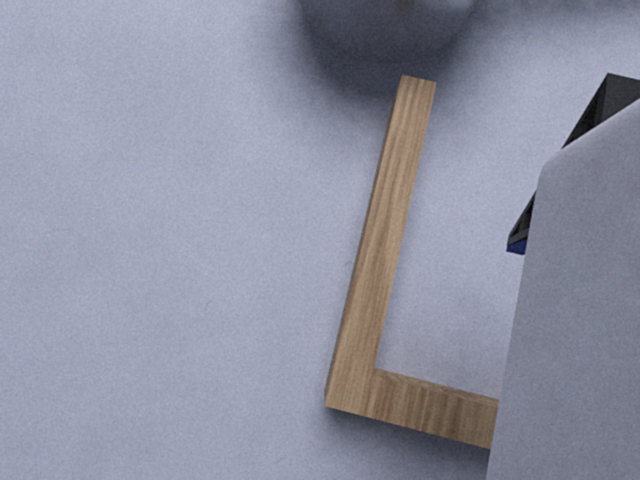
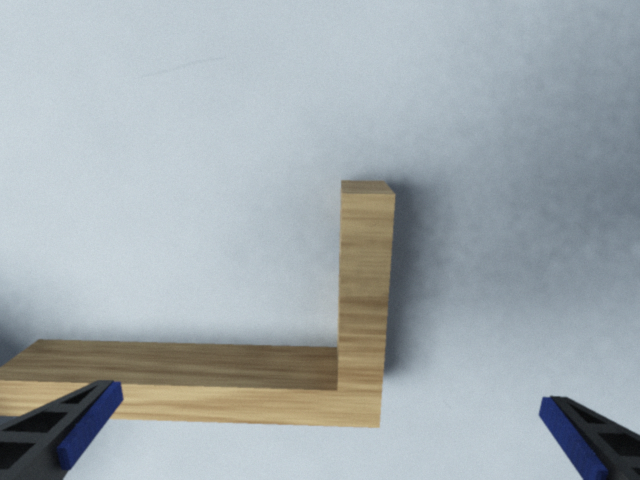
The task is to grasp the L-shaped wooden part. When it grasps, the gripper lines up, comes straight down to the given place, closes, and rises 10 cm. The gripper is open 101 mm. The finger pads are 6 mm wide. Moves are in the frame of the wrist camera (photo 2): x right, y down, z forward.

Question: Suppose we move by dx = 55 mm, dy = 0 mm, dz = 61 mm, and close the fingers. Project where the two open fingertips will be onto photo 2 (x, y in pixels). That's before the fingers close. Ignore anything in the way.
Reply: [336, 330] and [589, 338]

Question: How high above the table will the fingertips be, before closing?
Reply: 7 mm

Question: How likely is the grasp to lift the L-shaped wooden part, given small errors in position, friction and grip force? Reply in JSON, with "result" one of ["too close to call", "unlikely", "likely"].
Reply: {"result": "too close to call"}

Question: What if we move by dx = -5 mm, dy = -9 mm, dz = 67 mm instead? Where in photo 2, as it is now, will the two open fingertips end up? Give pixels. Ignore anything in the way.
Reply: [192, 306] and [433, 313]

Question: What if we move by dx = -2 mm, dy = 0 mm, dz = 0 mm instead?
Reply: [116, 389] and [532, 404]

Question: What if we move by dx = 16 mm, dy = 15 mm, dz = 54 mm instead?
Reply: [237, 372] and [501, 382]

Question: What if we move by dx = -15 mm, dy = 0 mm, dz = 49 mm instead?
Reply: [152, 338] and [422, 346]
